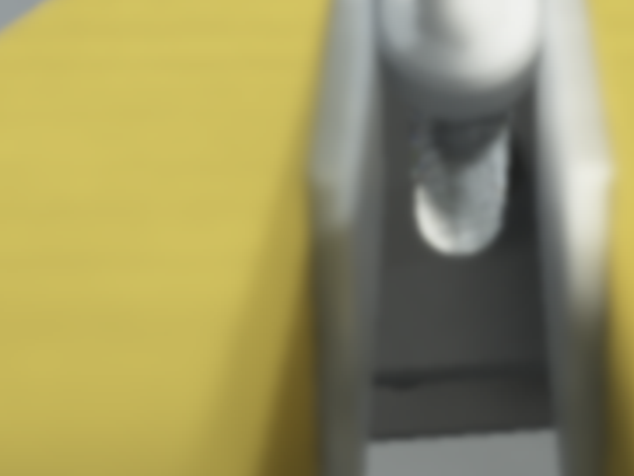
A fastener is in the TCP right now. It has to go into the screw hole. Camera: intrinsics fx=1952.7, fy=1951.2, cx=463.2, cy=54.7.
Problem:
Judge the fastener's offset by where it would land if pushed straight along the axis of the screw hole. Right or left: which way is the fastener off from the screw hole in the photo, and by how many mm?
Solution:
Left, 1 mm
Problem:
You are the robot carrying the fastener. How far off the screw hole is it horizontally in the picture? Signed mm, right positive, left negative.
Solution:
-1 mm
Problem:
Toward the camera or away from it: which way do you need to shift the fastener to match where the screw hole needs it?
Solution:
Away
